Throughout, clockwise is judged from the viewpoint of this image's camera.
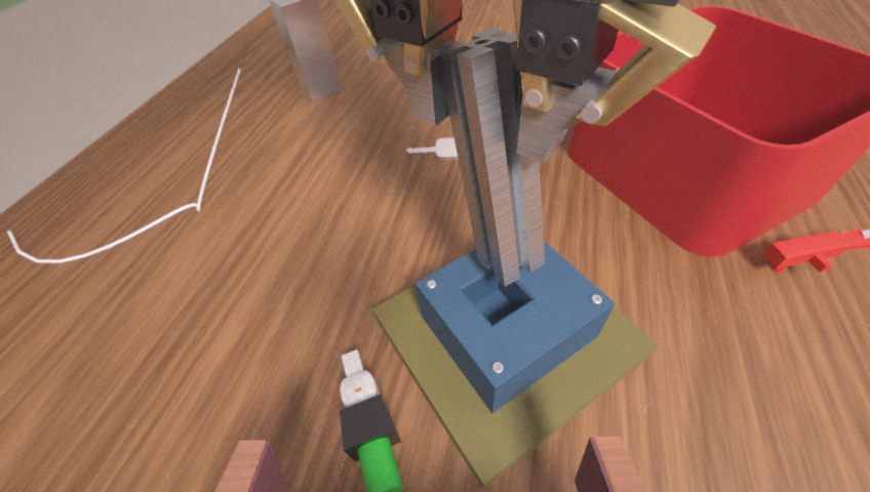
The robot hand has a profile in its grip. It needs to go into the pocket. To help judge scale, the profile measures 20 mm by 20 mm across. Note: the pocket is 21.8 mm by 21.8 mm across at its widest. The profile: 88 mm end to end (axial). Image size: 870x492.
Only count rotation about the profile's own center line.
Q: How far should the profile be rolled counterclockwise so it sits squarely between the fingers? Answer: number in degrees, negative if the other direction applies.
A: 26
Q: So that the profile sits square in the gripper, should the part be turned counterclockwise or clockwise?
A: Counterclockwise
